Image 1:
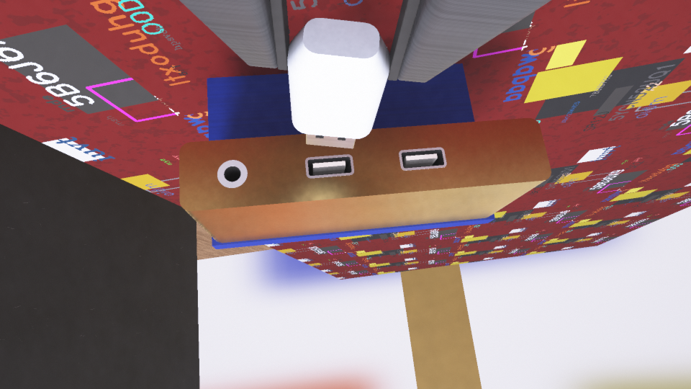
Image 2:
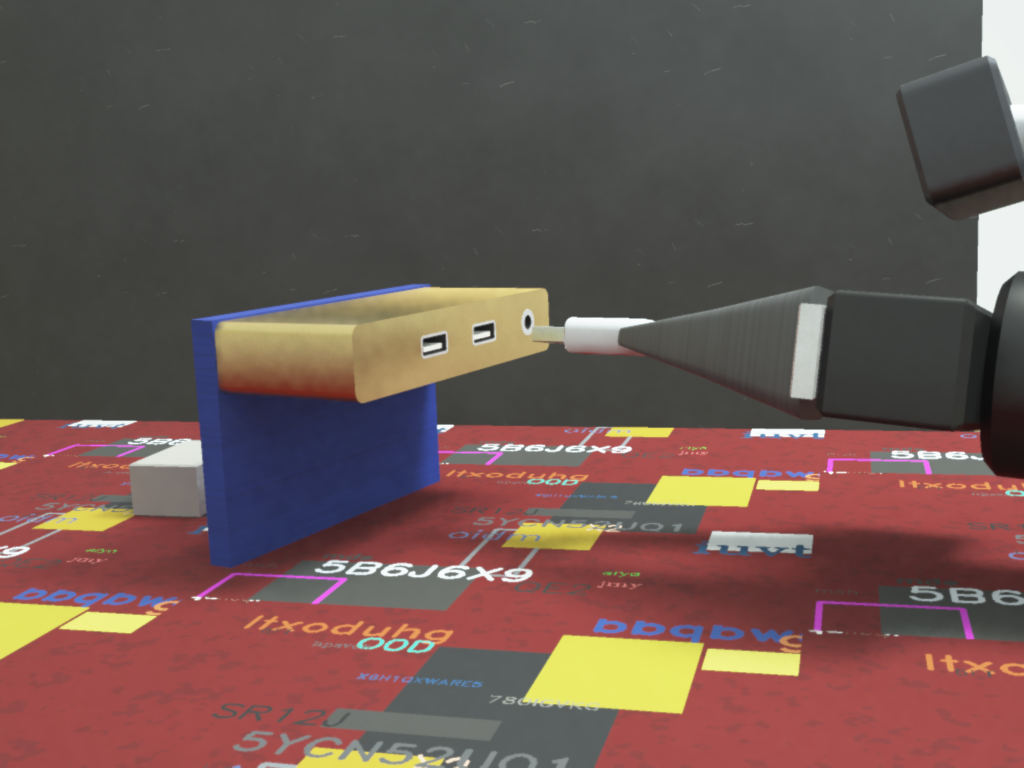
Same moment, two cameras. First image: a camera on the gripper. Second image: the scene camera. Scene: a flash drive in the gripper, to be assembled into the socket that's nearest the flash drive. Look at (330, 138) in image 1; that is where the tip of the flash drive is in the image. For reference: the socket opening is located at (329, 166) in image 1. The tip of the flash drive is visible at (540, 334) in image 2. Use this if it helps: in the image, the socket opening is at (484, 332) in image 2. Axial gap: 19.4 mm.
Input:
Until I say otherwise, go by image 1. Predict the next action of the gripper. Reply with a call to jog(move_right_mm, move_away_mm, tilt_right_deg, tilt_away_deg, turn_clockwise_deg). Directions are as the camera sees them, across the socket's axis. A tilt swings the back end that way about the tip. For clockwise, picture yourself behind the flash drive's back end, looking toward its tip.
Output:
jog(0.7, -0.2, 0, 0, -10)

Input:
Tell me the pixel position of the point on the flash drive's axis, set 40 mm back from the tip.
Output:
(341, 42)

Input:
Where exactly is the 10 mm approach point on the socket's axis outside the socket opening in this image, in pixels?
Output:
(331, 153)

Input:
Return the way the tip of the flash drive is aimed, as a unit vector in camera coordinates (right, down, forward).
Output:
[-0.08, 0.29, 0.95]

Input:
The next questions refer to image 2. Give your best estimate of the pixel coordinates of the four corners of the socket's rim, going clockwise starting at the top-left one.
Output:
(473, 326), (494, 322), (494, 338), (474, 343)

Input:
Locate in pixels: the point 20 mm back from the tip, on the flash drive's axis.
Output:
(601, 336)

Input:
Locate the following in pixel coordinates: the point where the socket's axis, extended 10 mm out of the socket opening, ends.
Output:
(512, 333)

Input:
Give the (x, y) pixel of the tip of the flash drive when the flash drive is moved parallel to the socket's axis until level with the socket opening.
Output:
(485, 333)

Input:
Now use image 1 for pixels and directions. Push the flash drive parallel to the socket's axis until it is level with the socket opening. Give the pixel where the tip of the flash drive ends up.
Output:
(327, 165)
